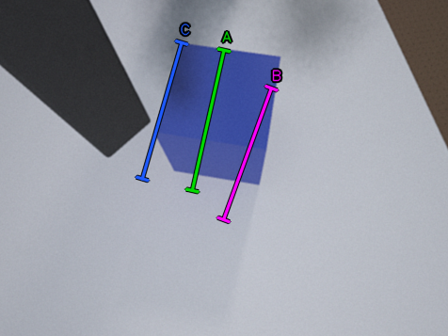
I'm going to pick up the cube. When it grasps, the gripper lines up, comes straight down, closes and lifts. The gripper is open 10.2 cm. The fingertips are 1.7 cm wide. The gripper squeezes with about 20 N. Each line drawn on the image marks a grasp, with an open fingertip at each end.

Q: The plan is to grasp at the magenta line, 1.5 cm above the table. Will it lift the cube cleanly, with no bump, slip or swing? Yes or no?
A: Yes
